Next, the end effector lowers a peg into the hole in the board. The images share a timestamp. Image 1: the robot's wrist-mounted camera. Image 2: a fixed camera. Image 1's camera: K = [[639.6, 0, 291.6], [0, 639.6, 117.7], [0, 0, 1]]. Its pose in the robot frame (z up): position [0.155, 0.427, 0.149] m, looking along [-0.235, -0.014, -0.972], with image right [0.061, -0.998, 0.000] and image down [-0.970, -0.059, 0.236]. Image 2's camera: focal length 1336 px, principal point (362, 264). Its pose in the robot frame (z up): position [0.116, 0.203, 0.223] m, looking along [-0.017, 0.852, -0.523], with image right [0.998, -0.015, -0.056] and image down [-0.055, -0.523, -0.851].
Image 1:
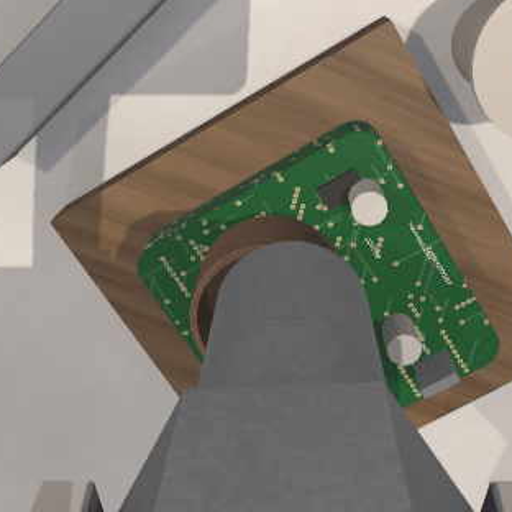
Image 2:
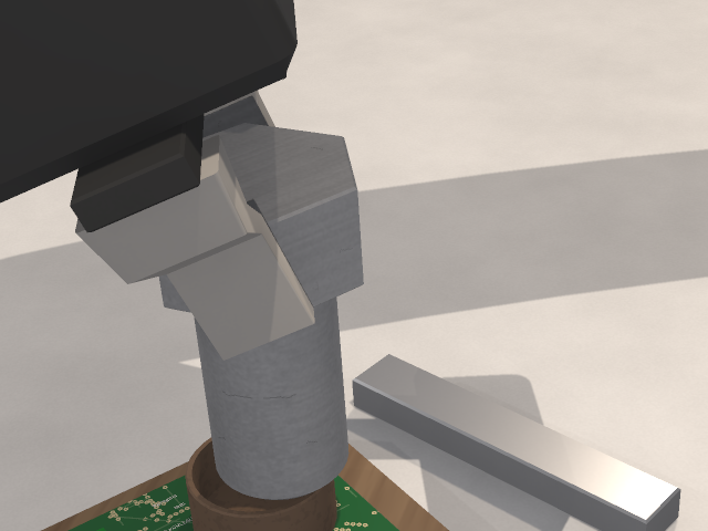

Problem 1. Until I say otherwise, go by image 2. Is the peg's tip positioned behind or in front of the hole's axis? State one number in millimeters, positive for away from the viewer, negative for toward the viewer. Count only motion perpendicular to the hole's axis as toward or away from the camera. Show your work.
Image 2: tip at (282, 461), hole at (258, 465)
Image 1: tip at (292, 305), hole at (270, 319)
Let g be the gap along the axis, d the offset away from image 2's camera, and s the offset to the right in image 2
s ≈ 5.2 mm
In image 2 it looks 0.2 mm out along the axis: 0.77 g + 0.64 d - 0.01 s = 0.2
In image 1 it looks 4.0 mm across the axis (right is positive): -0.99 d - 0.12 s = 4.0
Solving: g = 4.2 mm, d = -4.7 mm
Answer: -4.7
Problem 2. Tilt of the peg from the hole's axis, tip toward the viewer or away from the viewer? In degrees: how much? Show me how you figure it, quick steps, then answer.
If it were straight, the peg would be seen about 50° from end-on
It's seen about 50° from end-on
Its tail end leans 50 - 50 = 0°
Answer: 0°
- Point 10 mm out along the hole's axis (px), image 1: (268, 349)
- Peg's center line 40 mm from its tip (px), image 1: (292, 467)
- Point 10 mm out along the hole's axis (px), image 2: (254, 429)
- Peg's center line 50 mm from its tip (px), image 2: (260, 261)
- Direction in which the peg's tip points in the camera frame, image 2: [0.06, 0.85, 0.52]
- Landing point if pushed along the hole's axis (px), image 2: (284, 476)
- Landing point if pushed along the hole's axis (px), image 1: (292, 294)
